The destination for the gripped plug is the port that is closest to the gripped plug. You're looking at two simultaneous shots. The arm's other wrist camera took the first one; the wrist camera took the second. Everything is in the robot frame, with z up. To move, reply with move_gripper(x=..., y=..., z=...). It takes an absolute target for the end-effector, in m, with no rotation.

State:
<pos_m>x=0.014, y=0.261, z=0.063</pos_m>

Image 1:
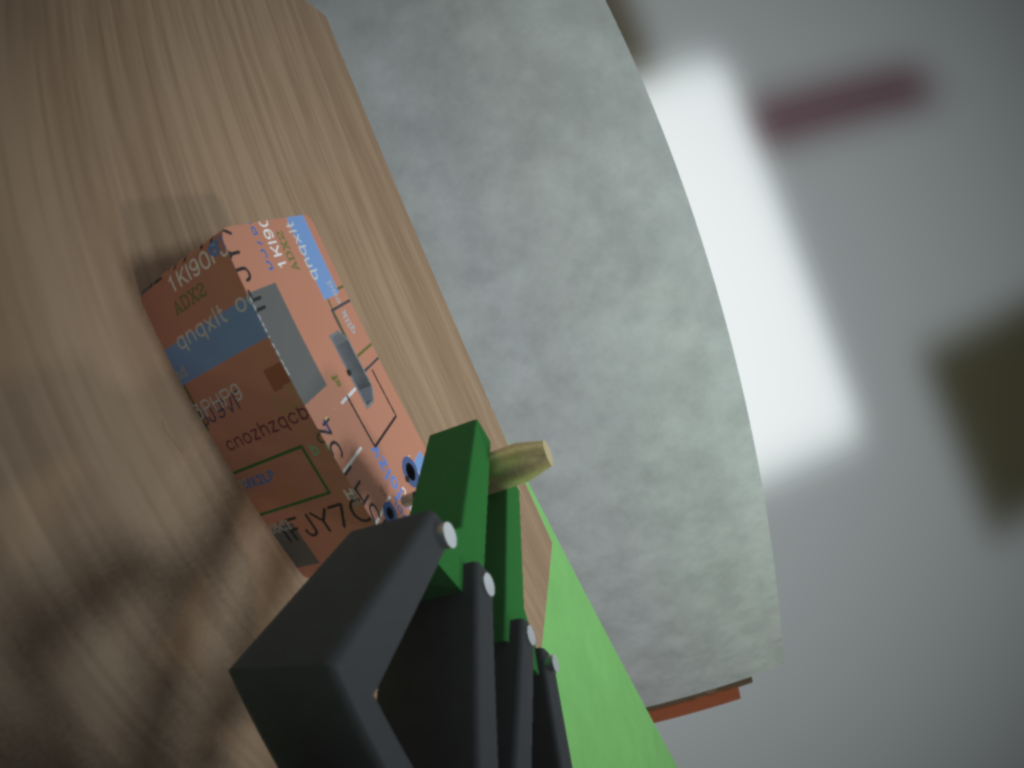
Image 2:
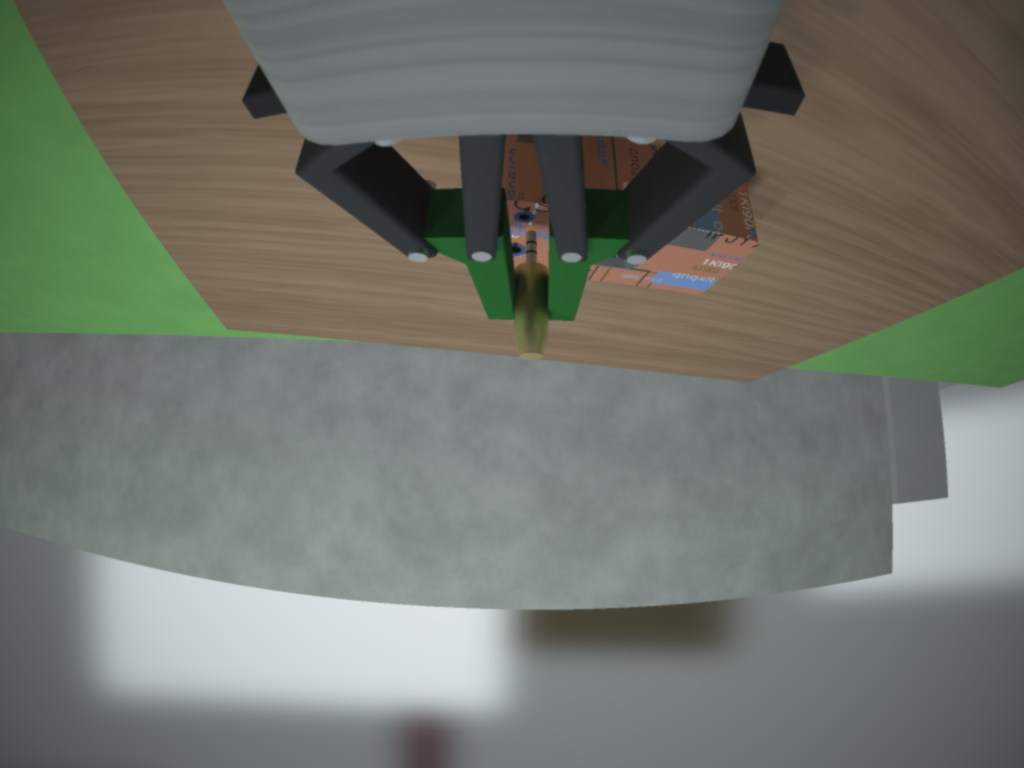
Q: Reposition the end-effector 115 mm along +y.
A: move_gripper(x=0.014, y=0.376, z=0.063)
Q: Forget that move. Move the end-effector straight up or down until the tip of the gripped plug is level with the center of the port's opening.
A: move_gripper(x=0.014, y=0.261, z=0.057)
